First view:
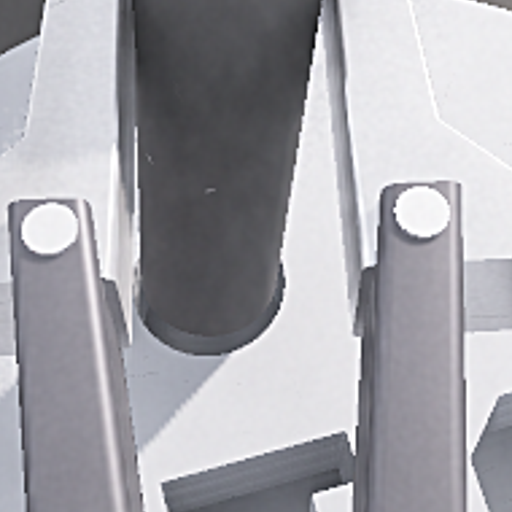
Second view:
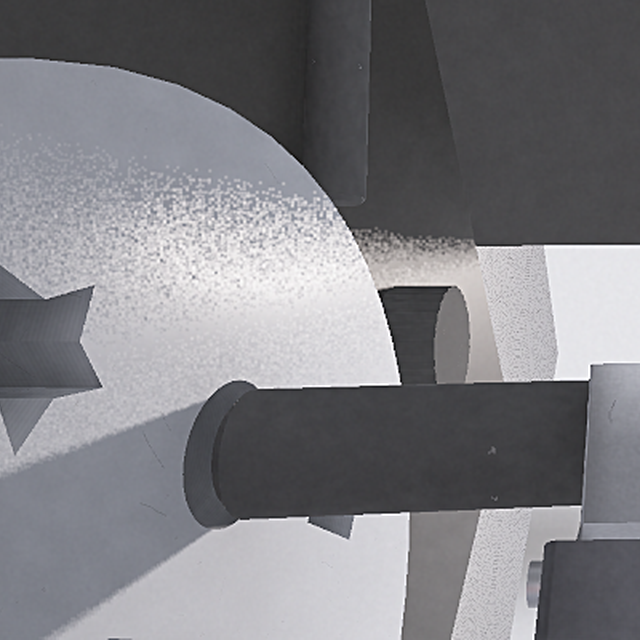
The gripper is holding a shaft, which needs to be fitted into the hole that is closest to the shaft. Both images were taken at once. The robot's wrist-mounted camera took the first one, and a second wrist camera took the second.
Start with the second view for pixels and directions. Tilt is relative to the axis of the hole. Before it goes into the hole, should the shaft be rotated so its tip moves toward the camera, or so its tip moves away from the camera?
It should be rotated so its tip moves away from the camera.
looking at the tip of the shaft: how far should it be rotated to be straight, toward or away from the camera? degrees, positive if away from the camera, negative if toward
+6°
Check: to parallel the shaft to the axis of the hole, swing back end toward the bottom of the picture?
Yes
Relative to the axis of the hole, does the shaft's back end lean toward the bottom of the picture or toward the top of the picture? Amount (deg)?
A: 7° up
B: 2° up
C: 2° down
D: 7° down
B
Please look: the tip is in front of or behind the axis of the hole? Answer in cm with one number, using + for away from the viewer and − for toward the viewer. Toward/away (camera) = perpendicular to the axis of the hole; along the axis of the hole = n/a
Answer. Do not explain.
0.0
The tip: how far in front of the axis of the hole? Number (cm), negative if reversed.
0.0
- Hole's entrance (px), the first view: x=208, y=281
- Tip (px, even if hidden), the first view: x=208, y=279
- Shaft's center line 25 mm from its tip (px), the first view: x=214, y=191
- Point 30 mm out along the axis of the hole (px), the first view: x=199, y=191
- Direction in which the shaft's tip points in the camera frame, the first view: [-0.08, 0.62, 0.78]
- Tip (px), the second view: x=238, y=453
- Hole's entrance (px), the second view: x=232, y=452
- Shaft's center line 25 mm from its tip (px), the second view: x=397, y=447
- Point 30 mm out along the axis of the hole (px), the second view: x=417, y=453
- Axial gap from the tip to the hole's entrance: 0.1 cm
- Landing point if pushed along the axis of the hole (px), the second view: x=232, y=453
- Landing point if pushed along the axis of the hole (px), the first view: x=209, y=281
